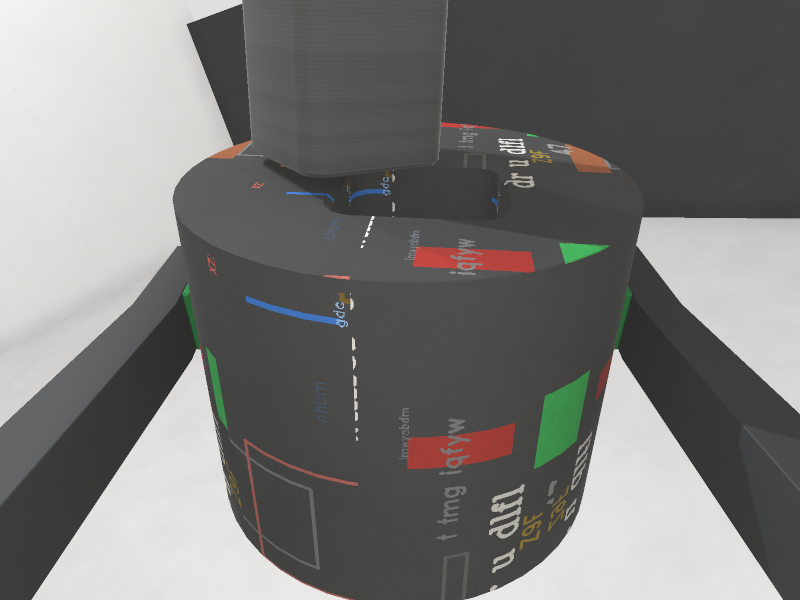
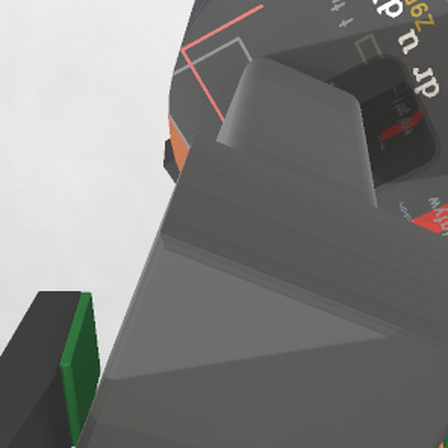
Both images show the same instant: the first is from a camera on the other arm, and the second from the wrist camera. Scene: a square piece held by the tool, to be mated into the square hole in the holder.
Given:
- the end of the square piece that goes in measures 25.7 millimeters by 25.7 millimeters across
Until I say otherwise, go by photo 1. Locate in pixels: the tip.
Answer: (344, 156)
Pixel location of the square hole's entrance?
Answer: (420, 184)
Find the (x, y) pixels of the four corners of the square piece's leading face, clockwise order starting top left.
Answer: (250, 149), (368, 139), (442, 164), (311, 179)
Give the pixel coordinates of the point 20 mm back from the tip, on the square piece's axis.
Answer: (343, 30)
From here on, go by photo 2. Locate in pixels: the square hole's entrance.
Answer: (362, 134)
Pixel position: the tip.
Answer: (285, 132)
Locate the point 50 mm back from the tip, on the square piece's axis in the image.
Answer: (278, 221)
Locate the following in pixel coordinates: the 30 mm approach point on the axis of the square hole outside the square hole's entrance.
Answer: (373, 195)
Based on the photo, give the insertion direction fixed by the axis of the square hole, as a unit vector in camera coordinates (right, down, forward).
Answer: [0.01, -0.57, 0.82]
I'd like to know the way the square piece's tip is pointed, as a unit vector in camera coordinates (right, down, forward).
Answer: [0.04, -0.50, 0.86]
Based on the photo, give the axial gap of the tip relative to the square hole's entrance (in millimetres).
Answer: 1.5 mm
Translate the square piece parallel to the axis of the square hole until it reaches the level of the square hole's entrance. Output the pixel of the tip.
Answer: (285, 129)
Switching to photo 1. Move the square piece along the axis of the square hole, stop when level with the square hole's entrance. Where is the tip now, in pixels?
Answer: (344, 165)
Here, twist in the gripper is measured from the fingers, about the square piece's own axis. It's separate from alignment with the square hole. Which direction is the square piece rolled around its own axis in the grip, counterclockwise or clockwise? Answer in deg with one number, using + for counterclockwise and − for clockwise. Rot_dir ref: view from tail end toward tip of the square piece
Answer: -22
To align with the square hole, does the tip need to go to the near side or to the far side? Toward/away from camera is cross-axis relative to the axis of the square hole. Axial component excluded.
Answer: near side
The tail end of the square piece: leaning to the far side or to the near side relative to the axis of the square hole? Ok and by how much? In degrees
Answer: far side, 5°
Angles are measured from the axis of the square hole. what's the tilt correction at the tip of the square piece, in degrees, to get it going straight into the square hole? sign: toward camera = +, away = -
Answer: -5°
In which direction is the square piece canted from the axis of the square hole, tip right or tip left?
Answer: left
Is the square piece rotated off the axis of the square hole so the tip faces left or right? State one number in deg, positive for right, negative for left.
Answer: -2
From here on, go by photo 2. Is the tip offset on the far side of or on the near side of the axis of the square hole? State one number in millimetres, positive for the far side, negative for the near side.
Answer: -3.0
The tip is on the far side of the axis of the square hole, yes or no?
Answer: no
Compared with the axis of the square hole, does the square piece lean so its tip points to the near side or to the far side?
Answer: far side
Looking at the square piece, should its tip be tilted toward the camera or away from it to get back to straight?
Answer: toward
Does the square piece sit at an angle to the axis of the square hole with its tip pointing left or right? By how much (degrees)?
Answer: right, 1°
